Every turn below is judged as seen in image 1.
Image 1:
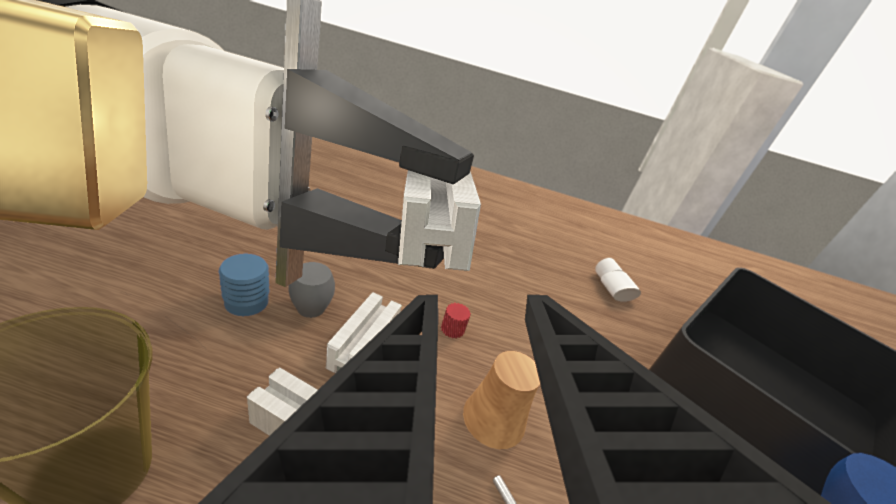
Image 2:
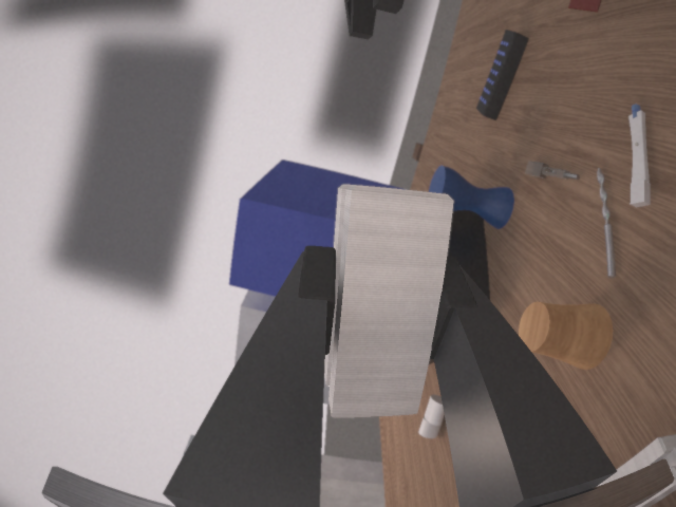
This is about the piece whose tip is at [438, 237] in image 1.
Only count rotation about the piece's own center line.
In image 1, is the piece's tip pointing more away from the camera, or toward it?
toward
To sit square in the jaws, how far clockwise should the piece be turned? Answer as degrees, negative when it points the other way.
+5
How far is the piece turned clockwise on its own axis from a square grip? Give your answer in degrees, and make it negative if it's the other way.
-5
